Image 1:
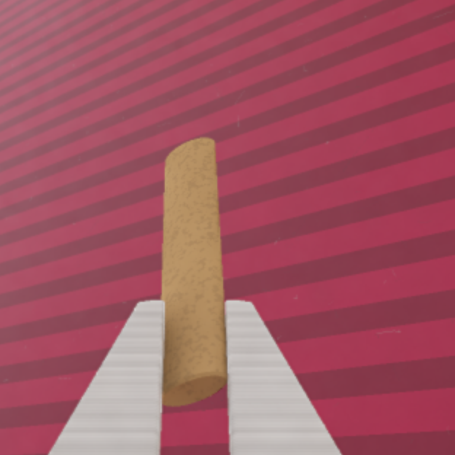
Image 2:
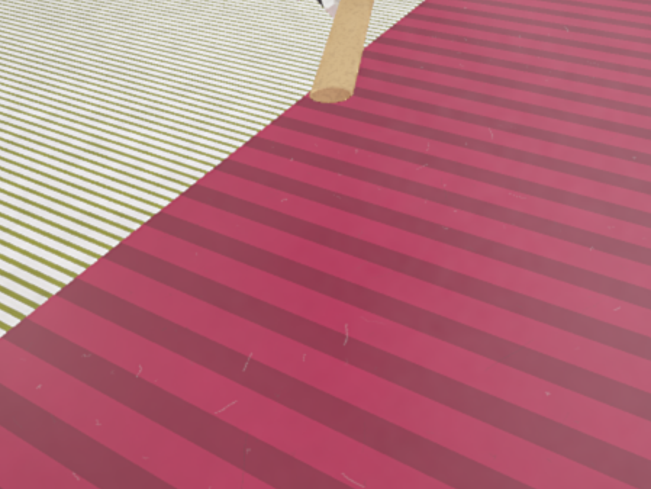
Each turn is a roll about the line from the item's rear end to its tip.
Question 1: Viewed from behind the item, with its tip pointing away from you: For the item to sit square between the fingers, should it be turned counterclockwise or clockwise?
Clockwise
